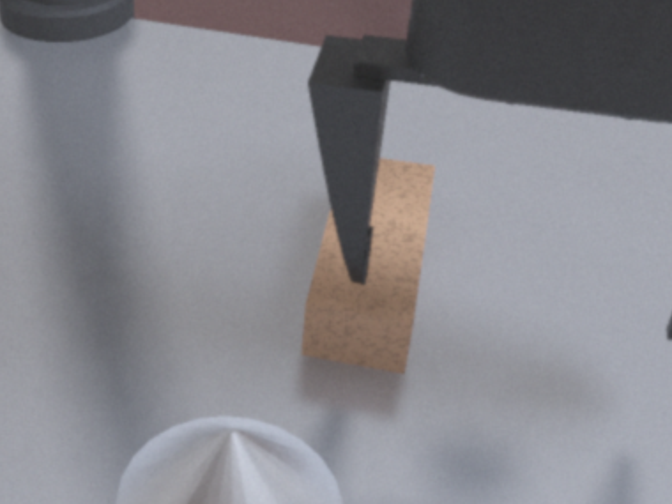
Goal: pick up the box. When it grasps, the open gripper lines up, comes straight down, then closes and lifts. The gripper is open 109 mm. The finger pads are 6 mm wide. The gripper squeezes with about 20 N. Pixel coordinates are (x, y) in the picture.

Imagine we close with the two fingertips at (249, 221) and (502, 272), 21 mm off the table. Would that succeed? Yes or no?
Yes
